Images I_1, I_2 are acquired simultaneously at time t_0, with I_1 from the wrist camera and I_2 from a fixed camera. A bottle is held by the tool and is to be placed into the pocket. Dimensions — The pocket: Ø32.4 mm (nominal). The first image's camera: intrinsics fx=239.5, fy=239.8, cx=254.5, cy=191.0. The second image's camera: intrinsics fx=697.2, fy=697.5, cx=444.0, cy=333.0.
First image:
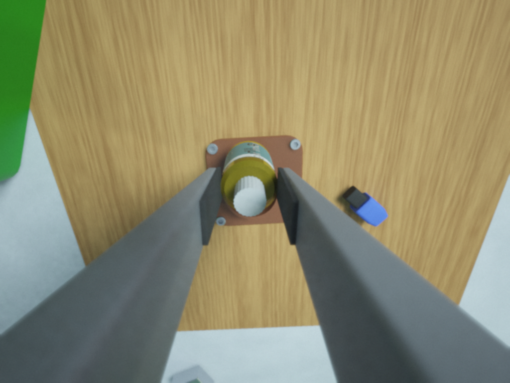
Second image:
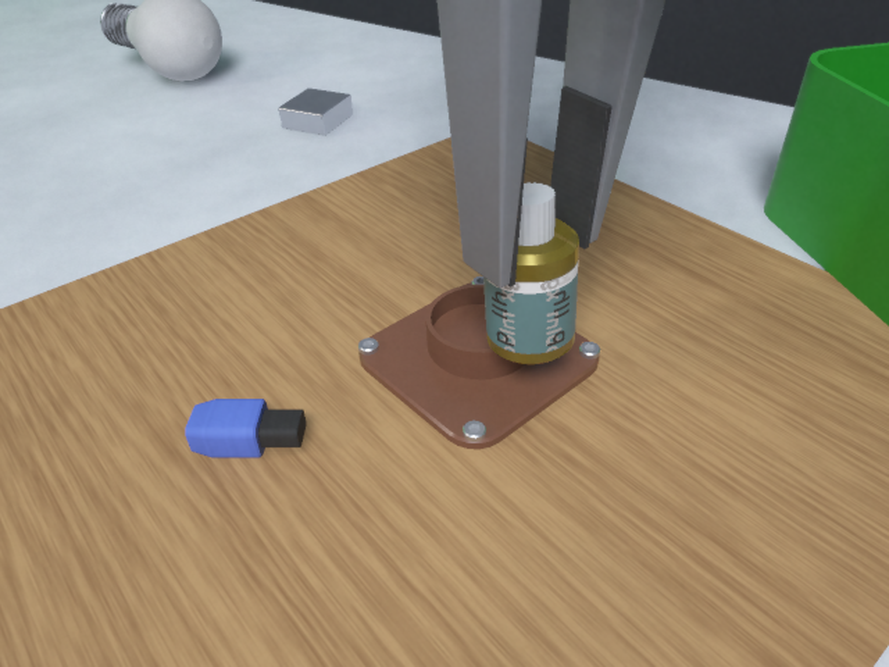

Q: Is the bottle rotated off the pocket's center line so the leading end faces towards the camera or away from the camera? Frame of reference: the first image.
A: towards
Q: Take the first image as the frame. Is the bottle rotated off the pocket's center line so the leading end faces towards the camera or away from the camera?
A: towards
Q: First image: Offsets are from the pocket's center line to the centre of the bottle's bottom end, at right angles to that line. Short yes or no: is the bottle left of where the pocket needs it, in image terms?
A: Yes
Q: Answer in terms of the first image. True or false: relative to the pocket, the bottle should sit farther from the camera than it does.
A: True
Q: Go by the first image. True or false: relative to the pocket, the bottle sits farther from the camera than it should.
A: False
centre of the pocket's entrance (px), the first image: [251, 194]
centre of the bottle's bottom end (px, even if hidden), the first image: [248, 162]
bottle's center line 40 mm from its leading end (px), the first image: [249, 192]
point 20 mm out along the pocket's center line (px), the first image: [252, 207]
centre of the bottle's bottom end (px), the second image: [530, 340]
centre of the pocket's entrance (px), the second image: [480, 316]
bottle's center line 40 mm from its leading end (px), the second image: [529, 224]
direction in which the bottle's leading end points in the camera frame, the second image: [0.08, 0.80, 0.60]
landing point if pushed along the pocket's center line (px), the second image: [530, 346]
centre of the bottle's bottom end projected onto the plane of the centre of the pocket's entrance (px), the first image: [248, 161]
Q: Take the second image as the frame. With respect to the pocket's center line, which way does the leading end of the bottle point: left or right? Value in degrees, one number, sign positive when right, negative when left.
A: +4
